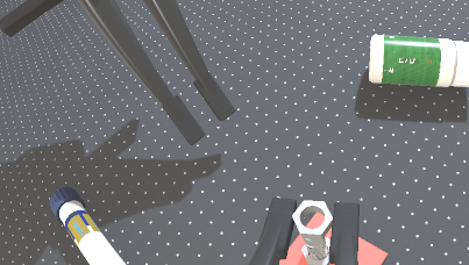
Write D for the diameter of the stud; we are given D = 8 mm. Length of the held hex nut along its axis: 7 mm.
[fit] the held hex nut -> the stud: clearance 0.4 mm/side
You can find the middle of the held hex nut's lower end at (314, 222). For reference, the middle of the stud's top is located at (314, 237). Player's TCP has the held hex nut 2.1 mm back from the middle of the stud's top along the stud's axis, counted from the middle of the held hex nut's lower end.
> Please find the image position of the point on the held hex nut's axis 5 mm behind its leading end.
(312, 218)
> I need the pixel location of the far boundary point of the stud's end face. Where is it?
(311, 228)
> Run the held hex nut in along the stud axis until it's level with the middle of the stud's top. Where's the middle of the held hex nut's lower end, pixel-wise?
(314, 224)
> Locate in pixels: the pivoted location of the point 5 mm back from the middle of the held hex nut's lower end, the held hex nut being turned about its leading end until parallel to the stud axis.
(313, 218)
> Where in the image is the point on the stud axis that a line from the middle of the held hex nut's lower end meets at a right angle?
(313, 236)
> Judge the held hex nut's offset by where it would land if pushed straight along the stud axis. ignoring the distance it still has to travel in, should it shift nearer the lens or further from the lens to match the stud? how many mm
nearer the lens, 5 mm
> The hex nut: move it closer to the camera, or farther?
Closer
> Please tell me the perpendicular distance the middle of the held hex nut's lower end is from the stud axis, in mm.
5
